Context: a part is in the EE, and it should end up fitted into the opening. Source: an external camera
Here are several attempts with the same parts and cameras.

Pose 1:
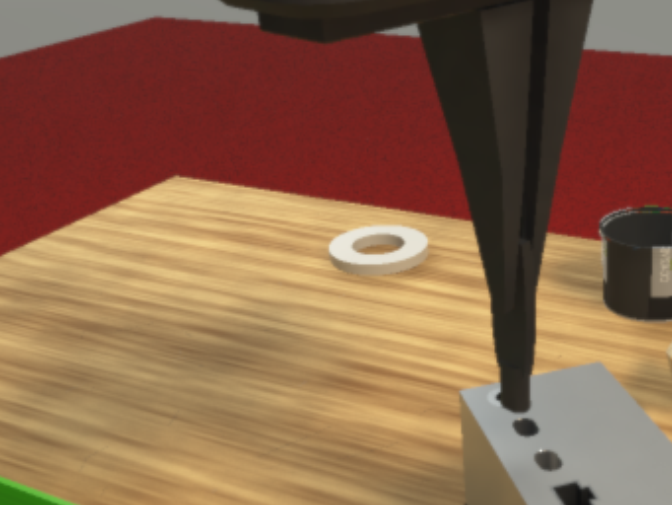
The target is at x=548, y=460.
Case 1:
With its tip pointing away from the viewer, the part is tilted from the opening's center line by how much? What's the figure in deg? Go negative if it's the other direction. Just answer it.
0
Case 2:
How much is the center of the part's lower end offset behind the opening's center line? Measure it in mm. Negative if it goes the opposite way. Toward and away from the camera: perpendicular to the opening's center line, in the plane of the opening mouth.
+10.8
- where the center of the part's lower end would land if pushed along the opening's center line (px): x=516, y=439
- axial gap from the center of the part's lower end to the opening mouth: 12.0 mm

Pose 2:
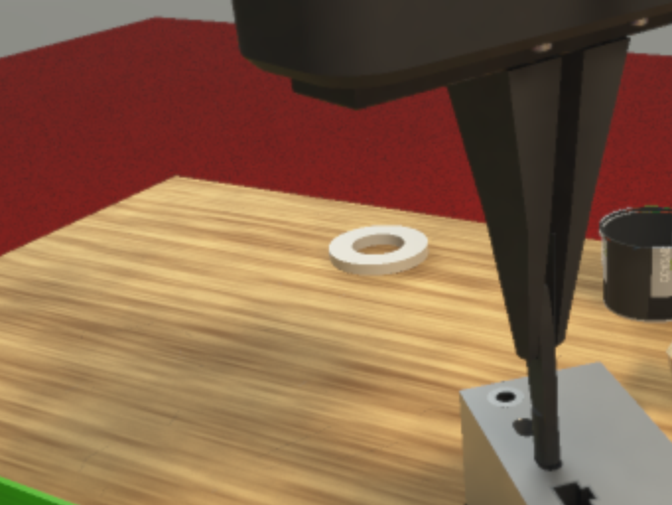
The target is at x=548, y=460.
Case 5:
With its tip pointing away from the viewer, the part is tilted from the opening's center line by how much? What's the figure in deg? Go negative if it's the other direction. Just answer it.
-8
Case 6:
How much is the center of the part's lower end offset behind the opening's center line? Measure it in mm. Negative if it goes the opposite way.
0.0
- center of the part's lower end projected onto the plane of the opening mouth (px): x=547, y=460
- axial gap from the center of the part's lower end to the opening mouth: 0.9 mm

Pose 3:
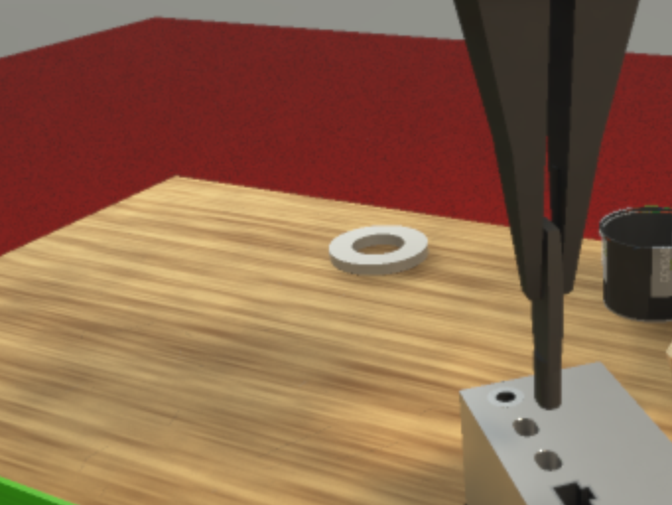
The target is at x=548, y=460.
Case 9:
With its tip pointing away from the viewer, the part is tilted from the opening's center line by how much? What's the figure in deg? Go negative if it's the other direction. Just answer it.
0
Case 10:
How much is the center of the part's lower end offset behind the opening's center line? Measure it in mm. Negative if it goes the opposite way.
0.0
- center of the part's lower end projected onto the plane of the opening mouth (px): x=548, y=460
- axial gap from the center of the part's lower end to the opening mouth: 20.3 mm

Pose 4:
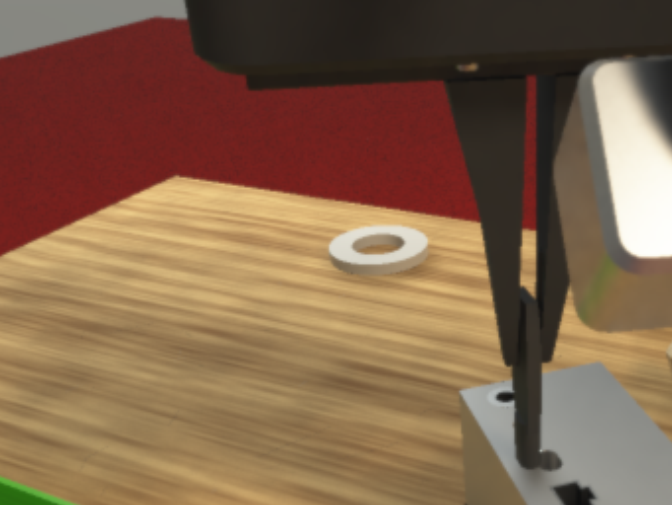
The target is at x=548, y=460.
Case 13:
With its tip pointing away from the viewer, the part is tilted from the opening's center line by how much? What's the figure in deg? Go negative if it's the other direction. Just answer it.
0
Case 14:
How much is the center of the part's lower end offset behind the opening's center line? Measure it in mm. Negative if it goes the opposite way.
-0.3
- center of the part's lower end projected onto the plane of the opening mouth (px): x=528, y=461
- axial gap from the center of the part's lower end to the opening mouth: 0.4 mm

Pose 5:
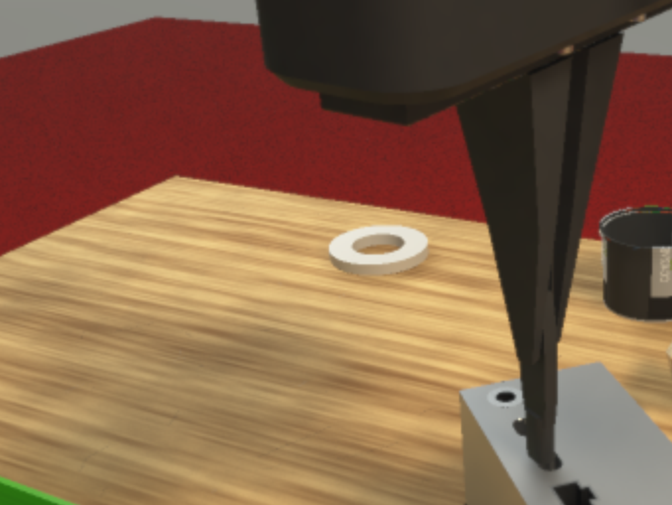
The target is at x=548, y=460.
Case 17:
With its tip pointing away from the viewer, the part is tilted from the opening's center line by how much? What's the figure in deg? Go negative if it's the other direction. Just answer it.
-2
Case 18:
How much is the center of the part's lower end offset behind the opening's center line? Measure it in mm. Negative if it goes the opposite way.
-0.4
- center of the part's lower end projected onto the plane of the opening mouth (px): x=541, y=461
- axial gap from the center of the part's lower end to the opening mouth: 1.9 mm

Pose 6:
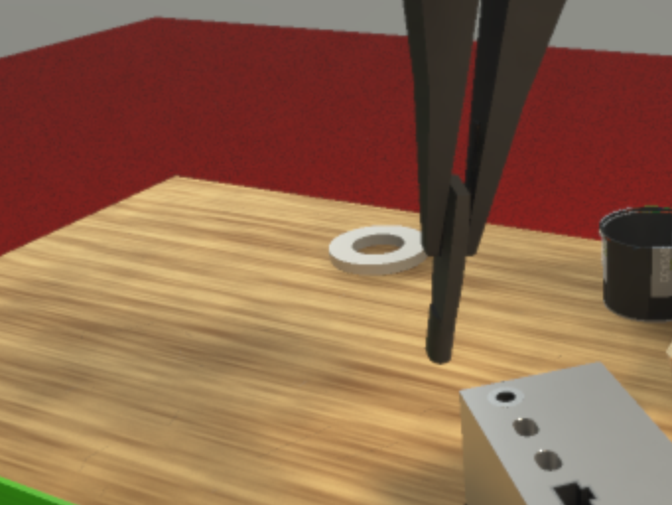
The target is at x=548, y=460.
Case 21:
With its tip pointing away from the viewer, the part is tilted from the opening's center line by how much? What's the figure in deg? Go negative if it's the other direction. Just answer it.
+8
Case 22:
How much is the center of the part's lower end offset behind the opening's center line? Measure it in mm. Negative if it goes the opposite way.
+6.7
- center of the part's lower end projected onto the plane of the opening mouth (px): x=445, y=451
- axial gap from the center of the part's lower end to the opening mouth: 33.1 mm

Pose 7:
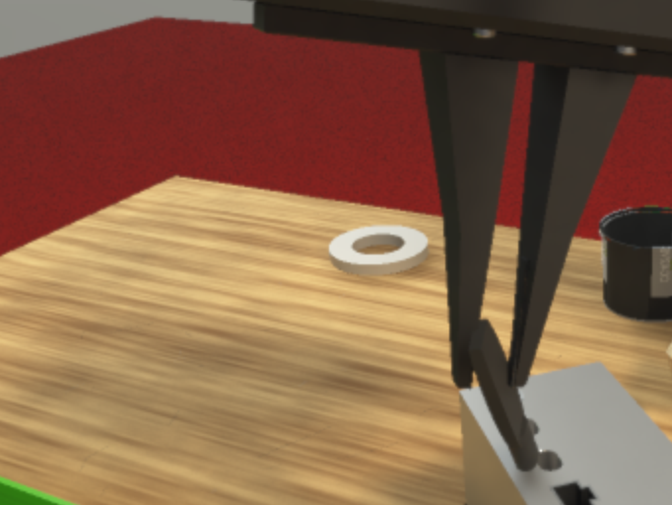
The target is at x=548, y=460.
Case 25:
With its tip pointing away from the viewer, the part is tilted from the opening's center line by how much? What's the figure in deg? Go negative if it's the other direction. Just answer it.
+18
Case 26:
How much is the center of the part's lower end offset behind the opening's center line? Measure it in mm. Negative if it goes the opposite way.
-1.4
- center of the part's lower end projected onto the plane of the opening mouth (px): x=527, y=463
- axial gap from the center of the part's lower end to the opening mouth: 1.8 mm

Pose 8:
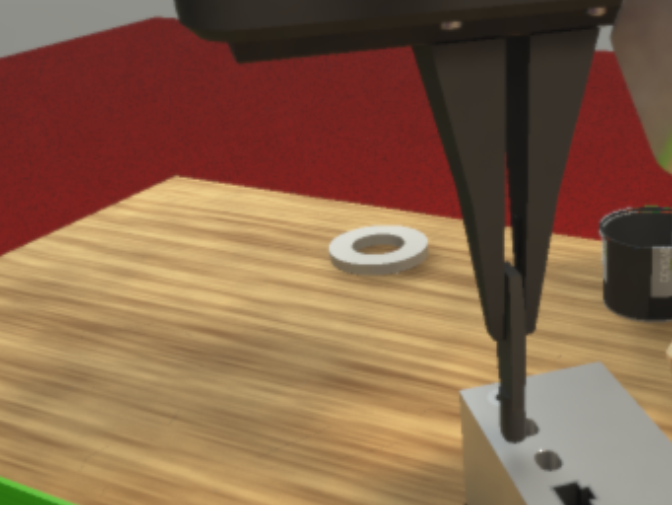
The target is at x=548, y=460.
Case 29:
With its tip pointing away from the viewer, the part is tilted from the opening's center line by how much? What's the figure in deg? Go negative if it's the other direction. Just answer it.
0
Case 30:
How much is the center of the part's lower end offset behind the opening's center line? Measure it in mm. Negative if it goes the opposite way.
+6.3
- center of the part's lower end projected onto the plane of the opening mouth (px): x=513, y=448
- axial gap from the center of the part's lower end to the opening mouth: 4.9 mm
